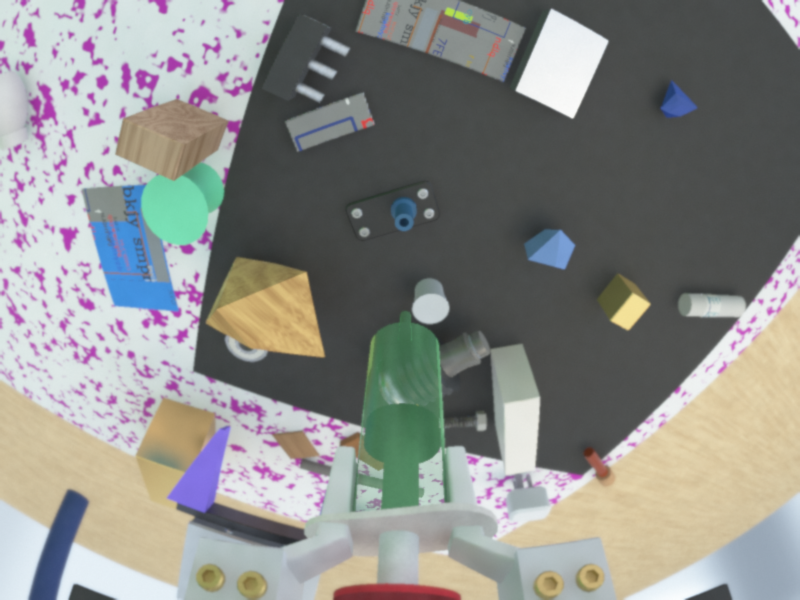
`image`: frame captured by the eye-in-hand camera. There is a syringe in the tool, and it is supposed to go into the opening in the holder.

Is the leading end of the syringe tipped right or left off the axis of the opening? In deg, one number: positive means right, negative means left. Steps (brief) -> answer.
Leading end at [405, 315]
50 mm back along its center line: [401, 444]
If it were straight, that would be at [407, 441]
The difference has a component of 5.8 px left
At about 4.23 px/mm, that's 5.8 / 4.23 = 1.4 mm
Its back end leans asin(1.4 / 50) = 2° that way, so its leading end points right
Answer: 2
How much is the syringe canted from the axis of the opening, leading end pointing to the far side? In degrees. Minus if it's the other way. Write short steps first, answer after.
If it were straight, the syringe would be seen about 36° from end-on
It's seen about 38° from end-on
Its back end leans 38 - 36 = 2° to the far side, so its leading end points to the near side
Answer: -2
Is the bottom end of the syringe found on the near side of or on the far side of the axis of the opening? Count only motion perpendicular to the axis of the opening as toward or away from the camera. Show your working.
Leading end at [405, 315], opening at [404, 222]
Gap along the axis ≈ 68.3 mm
Pushed straight in, it lands at [404, 227]
Its miss has a component of 5.0 px to the far side
Scale that way ≈ 1.96 px/mm
Offset = 5.0 / 1.96 = 2.6 mm
Answer: far side
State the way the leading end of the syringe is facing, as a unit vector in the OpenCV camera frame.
[0.03, -0.59, 0.80]
